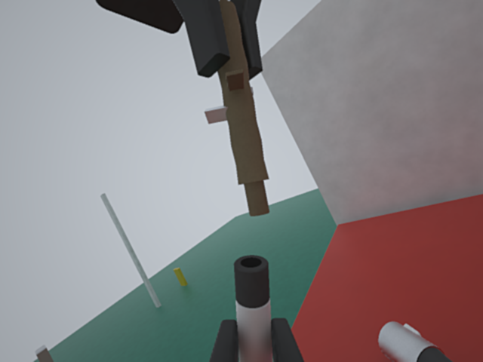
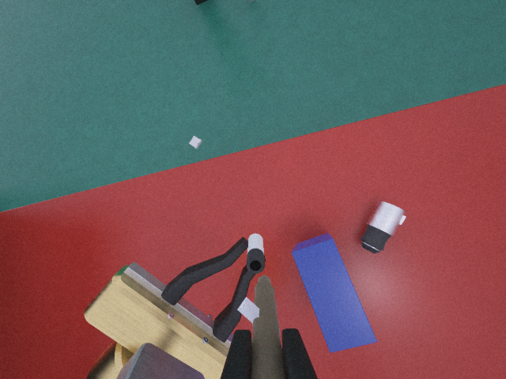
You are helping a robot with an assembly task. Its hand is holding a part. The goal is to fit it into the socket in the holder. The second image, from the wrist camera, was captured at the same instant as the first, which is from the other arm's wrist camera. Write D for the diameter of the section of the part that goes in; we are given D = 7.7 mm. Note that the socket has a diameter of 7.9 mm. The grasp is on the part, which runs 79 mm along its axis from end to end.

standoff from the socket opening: 16.8 mm
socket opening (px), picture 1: (251, 262)
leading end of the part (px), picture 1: (259, 214)
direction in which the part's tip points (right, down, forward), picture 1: [0.18, 0.98, -0.04]
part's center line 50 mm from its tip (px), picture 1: (235, 84)
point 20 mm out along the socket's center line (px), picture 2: (255, 284)
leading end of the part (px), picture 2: (264, 281)
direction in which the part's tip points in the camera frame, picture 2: [0.03, -0.02, 1.00]
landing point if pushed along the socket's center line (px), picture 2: (263, 266)
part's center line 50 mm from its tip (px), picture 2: (266, 340)
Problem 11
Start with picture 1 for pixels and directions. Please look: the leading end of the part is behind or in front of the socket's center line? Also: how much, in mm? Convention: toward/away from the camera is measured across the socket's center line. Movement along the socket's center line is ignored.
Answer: behind, 3.3 mm
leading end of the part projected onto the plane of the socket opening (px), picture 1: (261, 257)
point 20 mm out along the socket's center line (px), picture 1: (248, 208)
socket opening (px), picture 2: (255, 265)
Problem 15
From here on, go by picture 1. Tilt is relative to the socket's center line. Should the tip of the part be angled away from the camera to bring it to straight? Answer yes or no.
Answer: yes
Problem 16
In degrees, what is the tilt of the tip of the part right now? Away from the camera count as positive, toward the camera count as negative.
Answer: -7°
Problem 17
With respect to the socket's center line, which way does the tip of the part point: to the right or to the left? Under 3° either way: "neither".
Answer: right
